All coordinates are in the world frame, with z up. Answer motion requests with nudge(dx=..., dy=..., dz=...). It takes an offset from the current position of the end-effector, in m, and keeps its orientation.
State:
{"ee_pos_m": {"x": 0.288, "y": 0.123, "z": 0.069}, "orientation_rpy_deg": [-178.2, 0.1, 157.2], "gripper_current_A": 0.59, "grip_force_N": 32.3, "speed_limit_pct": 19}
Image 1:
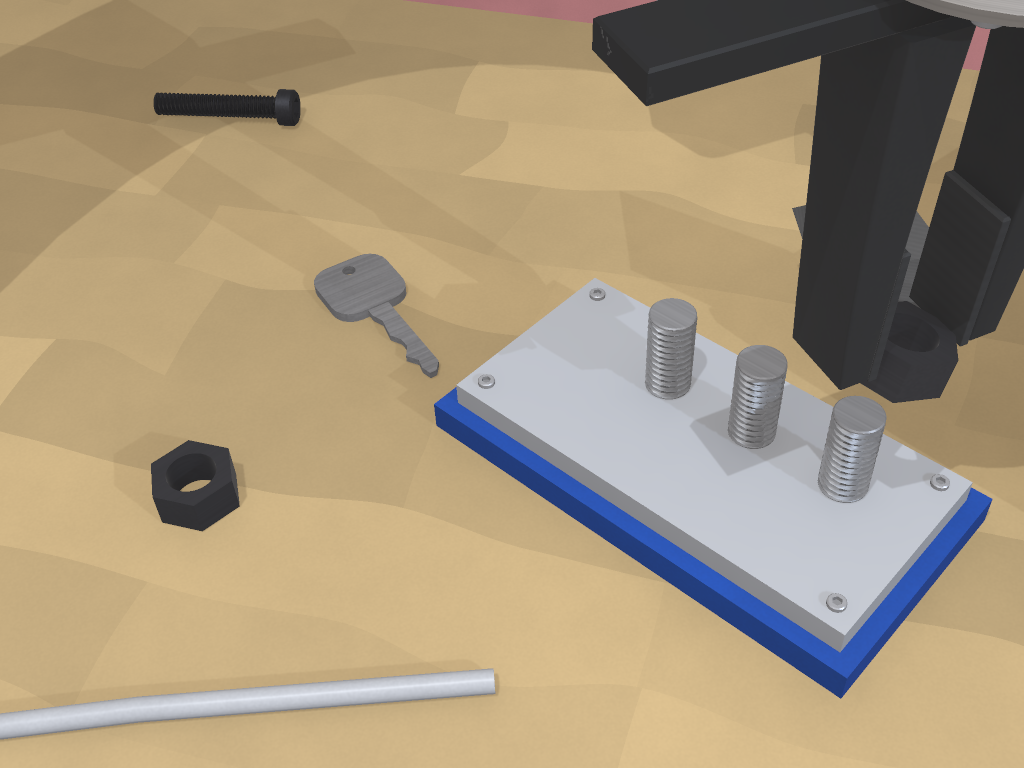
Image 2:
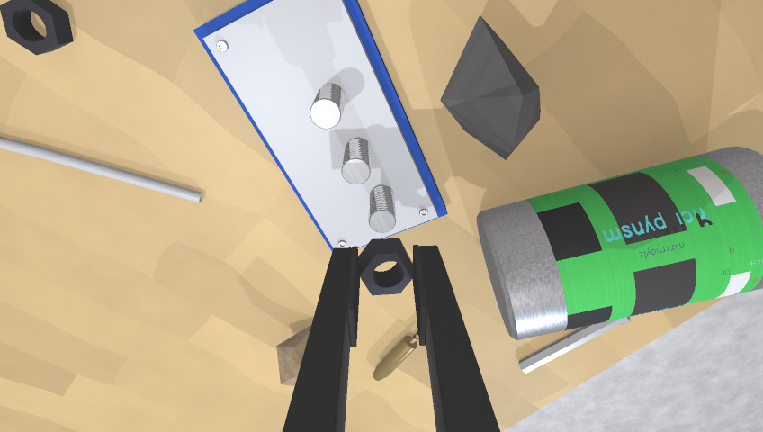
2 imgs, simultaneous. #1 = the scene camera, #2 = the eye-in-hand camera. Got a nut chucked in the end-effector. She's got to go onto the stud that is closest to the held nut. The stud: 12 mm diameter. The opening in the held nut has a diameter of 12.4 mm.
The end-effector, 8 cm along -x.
nudge(dx=-0.080, dy=0.000, dz=0.000)
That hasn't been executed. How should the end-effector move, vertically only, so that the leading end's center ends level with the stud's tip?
nudge(dx=0.000, dy=0.000, dz=-0.018)
